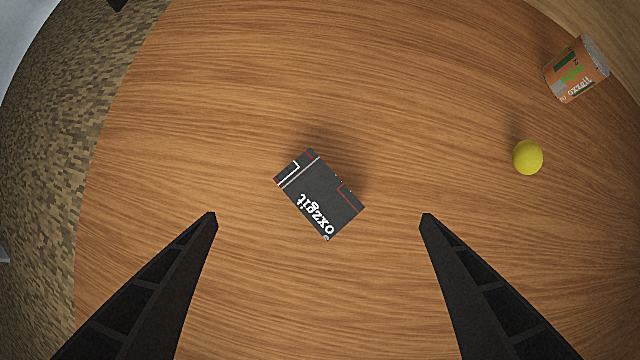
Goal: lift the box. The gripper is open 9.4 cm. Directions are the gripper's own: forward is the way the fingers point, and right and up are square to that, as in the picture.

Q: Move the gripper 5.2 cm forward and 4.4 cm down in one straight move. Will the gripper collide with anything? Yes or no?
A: No
